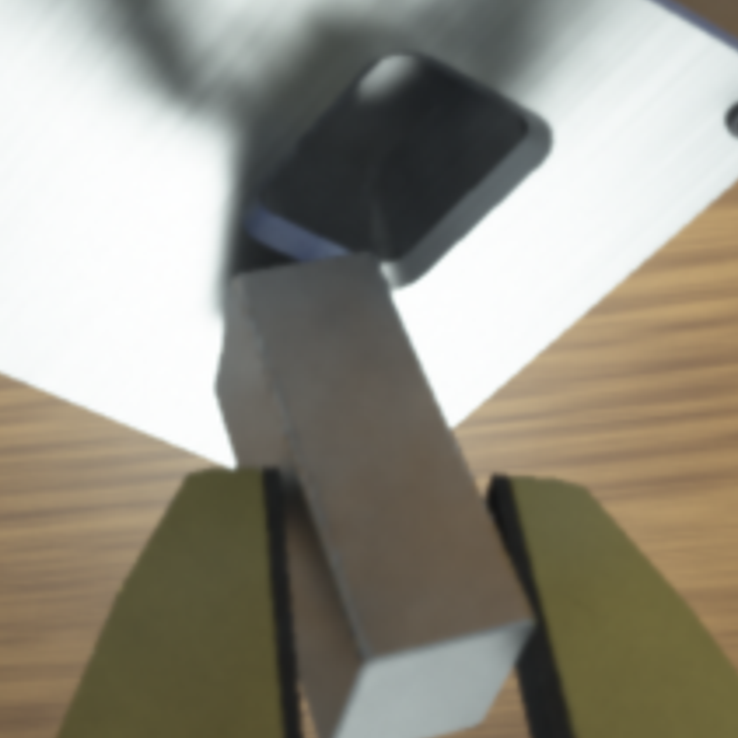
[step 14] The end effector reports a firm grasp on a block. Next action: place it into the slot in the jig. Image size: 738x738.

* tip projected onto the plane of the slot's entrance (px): (286, 288)
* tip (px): (290, 321)
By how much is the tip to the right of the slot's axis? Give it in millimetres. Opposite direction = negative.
-11
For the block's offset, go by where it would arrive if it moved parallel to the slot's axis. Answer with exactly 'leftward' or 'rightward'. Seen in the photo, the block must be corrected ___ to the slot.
rightward
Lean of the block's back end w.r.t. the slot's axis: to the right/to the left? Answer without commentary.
right
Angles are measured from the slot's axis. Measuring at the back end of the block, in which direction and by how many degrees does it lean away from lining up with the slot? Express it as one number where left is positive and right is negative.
-12°
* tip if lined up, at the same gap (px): (402, 211)
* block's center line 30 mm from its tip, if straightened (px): (324, 639)
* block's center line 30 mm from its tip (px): (413, 656)
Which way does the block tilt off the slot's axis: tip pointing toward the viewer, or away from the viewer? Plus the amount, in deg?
toward, 11°
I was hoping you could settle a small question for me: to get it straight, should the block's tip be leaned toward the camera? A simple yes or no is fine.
No
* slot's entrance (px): (395, 179)
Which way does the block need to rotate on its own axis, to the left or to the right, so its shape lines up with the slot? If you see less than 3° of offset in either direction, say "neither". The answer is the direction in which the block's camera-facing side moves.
right
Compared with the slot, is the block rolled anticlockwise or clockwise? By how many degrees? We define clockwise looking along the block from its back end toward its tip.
anticlockwise, 29°
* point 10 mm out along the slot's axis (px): (412, 263)
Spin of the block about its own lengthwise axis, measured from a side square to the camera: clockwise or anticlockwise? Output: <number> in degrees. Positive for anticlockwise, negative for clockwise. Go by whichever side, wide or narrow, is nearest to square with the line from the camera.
-19
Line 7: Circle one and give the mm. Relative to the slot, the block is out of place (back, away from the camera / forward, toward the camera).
Back, away from the camera, 12 mm
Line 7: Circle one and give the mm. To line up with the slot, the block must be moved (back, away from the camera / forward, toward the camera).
Forward, toward the camera, 12 mm
